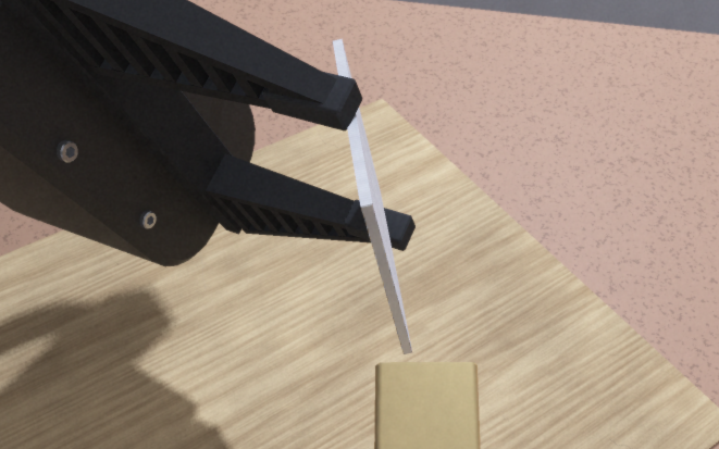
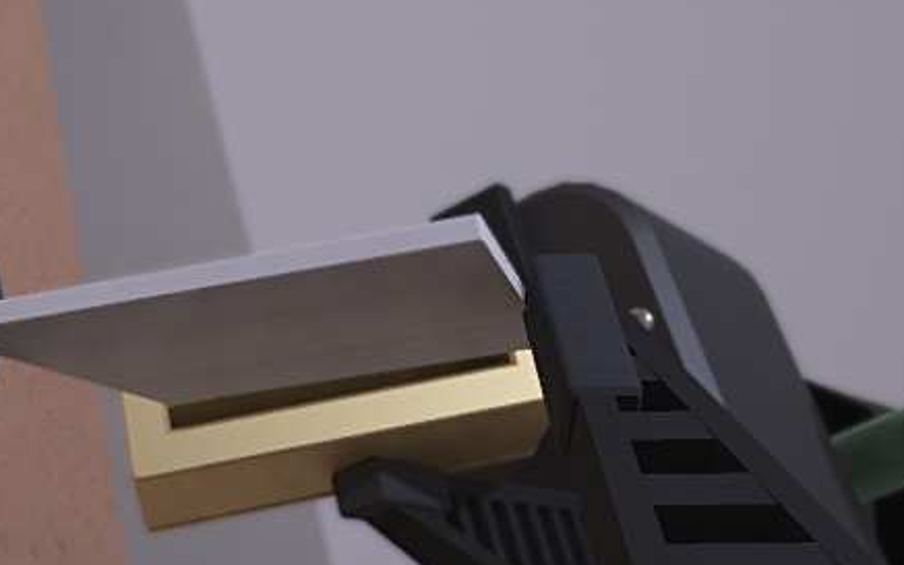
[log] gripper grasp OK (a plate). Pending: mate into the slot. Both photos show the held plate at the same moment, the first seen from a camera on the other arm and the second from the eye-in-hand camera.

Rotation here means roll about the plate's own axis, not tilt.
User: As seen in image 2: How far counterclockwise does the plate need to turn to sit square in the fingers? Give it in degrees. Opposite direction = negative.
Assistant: -6
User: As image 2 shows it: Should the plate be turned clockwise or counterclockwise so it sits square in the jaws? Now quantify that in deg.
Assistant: 6° clockwise
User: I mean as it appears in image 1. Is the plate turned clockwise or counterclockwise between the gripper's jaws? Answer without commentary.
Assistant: Clockwise
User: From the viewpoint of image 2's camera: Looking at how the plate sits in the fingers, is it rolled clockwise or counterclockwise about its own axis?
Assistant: Counterclockwise
